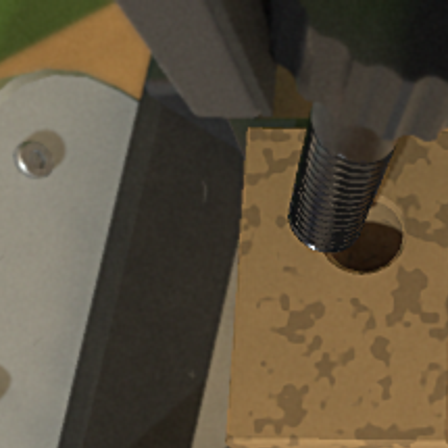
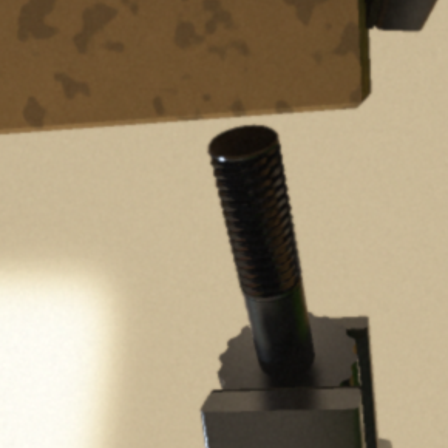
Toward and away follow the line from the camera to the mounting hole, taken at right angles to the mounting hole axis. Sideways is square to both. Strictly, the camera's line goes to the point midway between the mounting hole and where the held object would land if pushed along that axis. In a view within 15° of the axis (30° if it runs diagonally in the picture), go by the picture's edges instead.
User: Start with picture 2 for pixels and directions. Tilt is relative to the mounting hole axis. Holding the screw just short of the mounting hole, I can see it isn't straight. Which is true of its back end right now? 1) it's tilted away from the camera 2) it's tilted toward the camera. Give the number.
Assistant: 1

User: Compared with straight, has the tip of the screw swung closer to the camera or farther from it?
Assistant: closer

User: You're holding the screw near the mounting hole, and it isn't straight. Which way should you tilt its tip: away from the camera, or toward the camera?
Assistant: away

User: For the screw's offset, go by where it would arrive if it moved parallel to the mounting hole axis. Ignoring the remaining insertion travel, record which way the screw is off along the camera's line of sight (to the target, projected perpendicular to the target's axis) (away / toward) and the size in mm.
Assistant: Toward, 3.5 mm

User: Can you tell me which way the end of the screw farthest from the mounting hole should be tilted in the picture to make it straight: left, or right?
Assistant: Left

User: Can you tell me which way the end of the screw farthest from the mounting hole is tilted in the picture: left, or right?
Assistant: Right

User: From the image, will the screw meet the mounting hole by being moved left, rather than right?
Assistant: No

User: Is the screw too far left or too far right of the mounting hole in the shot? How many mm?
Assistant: Left, 0.9 mm

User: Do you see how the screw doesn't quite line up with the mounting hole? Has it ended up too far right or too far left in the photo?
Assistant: It's ended up too far left.
